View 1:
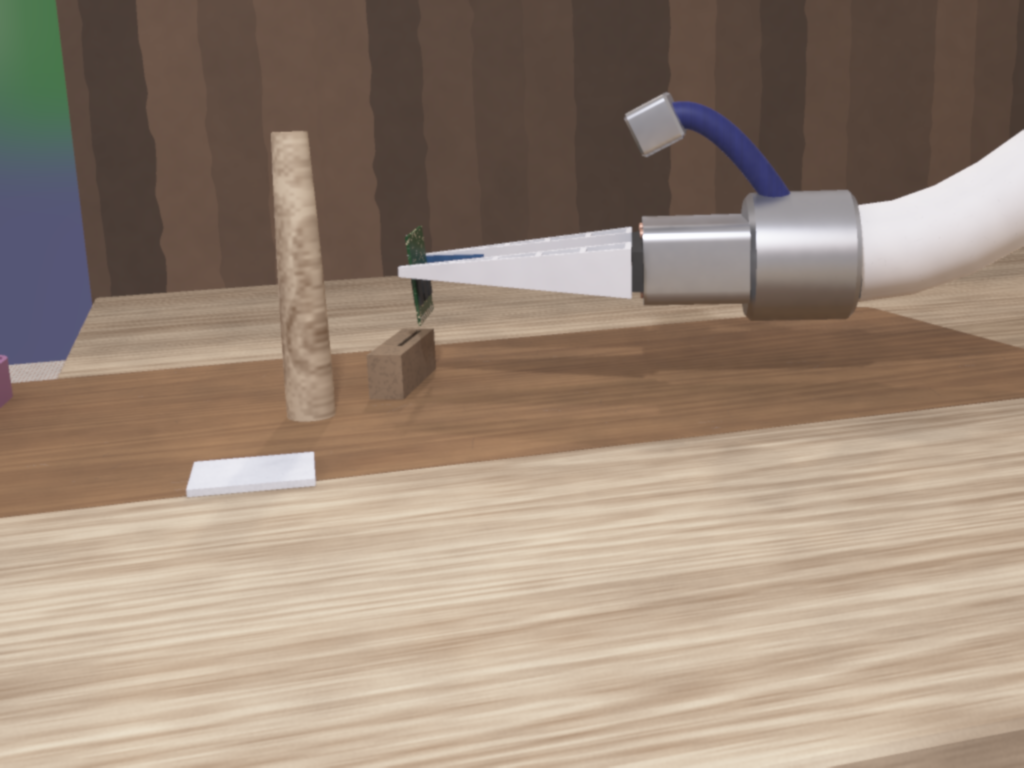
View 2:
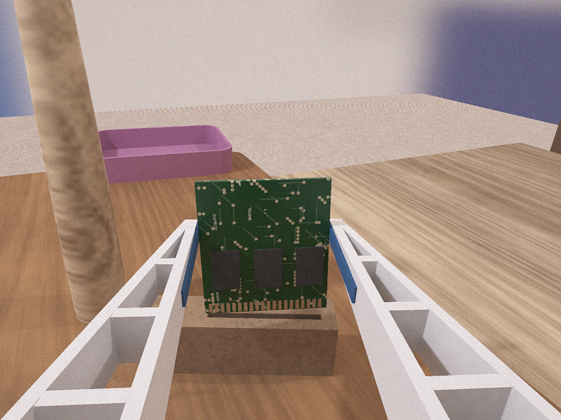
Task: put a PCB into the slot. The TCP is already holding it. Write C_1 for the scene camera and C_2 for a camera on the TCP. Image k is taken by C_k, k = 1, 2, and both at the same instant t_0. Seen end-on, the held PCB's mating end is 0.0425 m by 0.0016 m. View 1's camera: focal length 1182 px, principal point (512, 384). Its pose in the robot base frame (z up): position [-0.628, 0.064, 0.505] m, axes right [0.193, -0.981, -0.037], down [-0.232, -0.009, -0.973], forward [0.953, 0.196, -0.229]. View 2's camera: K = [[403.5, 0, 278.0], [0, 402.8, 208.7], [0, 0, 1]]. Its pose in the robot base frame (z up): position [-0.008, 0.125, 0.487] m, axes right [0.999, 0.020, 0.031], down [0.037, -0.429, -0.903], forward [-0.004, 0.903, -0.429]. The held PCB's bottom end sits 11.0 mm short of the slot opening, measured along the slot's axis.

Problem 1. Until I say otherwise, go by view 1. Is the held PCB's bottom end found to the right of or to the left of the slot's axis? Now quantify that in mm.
right, 9.7 mm
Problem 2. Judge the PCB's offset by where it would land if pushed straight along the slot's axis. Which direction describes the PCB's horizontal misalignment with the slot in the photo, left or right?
Right
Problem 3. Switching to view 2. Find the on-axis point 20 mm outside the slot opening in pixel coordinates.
(265, 272)
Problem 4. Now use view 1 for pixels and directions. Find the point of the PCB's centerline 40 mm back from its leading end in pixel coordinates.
(415, 245)
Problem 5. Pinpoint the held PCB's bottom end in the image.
(426, 317)
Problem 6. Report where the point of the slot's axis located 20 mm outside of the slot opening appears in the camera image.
(407, 301)
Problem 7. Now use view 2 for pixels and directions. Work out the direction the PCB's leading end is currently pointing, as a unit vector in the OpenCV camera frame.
[0.01, 0.94, 0.35]
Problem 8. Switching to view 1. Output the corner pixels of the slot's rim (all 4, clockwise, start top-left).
(397, 345), (417, 330), (421, 330), (402, 345)
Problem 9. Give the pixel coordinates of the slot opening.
(409, 337)
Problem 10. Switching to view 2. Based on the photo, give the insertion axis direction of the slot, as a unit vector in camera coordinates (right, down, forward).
[-0.03, 0.90, 0.43]
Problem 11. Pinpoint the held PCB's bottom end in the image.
(266, 309)
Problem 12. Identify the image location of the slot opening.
(264, 315)
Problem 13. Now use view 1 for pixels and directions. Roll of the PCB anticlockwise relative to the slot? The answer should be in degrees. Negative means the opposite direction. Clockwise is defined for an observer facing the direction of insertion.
4
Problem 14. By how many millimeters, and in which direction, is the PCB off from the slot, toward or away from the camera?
1.8 mm toward the camera
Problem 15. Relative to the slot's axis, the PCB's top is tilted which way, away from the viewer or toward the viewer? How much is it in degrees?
toward, 1°
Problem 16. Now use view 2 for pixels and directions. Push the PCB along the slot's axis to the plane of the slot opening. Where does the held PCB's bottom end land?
(265, 333)
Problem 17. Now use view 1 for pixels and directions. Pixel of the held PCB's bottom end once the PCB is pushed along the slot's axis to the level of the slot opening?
(427, 337)
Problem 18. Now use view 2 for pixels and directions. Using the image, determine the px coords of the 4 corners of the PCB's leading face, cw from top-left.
(206, 311), (324, 305), (325, 307), (206, 313)
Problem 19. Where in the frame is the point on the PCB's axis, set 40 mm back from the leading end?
(264, 202)
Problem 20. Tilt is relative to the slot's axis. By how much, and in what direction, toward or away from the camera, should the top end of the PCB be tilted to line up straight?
5° toward the camera
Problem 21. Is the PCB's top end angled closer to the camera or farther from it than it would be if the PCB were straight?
It's angled farther from the camera.
